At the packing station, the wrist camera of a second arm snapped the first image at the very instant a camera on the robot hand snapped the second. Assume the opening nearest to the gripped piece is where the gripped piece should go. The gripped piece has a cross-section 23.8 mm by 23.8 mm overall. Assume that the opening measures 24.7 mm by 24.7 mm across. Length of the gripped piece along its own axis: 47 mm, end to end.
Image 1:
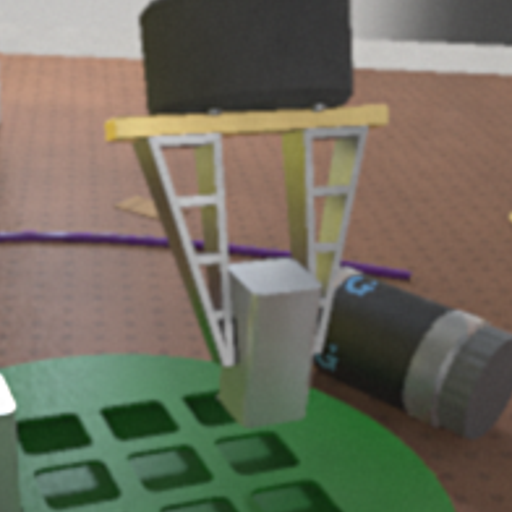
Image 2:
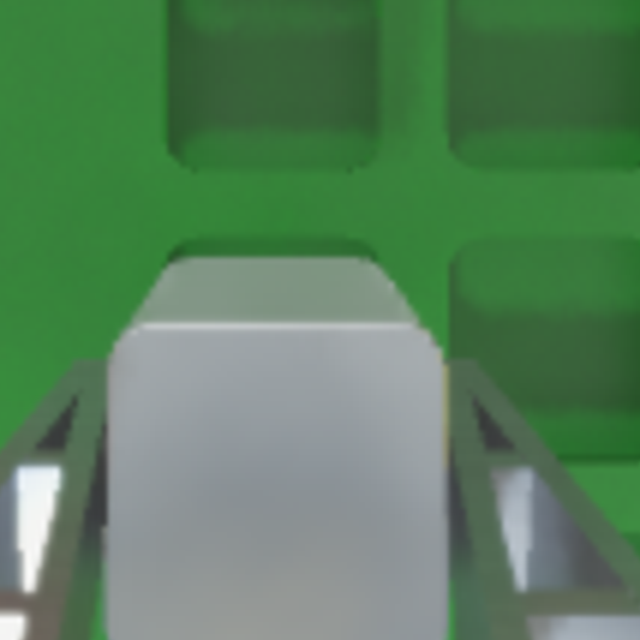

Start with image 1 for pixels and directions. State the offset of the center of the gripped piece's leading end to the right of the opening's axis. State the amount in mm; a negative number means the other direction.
-0.2
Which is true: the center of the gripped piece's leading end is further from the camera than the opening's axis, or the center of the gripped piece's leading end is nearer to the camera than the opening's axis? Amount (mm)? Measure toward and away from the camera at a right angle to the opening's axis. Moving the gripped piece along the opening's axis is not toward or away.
0.0 mm
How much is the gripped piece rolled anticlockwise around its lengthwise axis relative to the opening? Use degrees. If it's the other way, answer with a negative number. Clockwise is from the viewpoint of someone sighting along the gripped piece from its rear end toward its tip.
0
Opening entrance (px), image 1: (256,452)
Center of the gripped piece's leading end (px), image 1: (261,406)
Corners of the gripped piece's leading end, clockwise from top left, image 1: (215,394), (277,384), (308,418), (243,429)
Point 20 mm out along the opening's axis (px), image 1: (262,402)
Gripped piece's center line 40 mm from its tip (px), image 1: (272,296)
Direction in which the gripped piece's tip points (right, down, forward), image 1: [-0.06, 0.81, 0.59]
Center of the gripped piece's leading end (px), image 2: (273,378)
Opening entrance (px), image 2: (272,349)
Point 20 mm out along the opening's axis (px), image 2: (272,380)
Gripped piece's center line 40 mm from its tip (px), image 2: (276,473)
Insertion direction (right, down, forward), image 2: [0.00, 0.12, 0.99]
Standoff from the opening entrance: 18.5 mm
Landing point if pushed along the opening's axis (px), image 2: (273,349)
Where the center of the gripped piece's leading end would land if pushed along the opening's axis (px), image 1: (256,452)
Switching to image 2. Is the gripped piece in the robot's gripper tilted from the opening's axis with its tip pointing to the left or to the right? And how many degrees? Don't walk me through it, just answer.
0°
